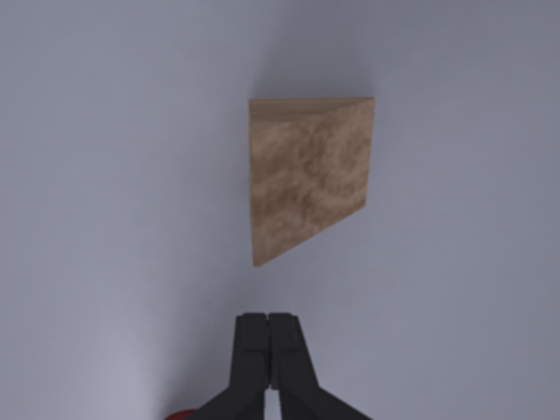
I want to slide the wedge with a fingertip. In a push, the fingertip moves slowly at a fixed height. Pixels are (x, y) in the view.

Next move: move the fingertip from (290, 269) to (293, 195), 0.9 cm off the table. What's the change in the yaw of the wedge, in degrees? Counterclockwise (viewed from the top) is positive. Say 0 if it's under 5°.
0
